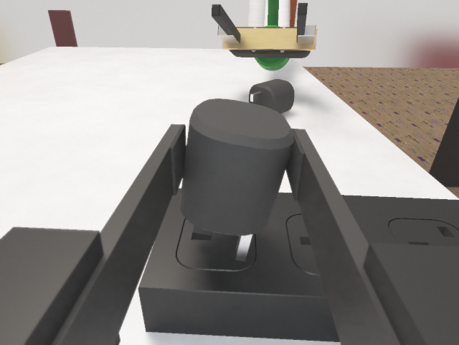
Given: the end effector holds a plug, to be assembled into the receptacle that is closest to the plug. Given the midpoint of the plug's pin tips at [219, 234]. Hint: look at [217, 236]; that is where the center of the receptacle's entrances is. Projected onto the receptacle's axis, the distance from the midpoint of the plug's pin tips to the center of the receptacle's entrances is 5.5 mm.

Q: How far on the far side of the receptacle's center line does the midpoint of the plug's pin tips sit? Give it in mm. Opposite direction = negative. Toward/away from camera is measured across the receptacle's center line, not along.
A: -4.7

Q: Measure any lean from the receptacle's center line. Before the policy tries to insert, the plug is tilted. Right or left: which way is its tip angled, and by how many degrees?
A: Left, 8.8 degrees

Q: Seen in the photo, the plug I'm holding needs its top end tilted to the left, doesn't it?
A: Yes

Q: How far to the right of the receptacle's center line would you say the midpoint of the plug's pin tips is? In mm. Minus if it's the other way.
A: +0.5

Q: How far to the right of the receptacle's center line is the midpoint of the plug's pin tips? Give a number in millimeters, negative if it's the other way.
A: +0.5

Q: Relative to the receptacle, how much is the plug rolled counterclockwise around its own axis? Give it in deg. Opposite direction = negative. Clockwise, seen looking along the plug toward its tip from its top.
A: +0.2

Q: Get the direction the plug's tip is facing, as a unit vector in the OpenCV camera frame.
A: [-0.17, 0.85, 0.50]

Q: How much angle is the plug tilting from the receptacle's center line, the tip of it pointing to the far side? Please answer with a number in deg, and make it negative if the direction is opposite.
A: +0.4

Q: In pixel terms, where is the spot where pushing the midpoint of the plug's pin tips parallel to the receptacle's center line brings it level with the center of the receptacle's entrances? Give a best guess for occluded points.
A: [218, 243]
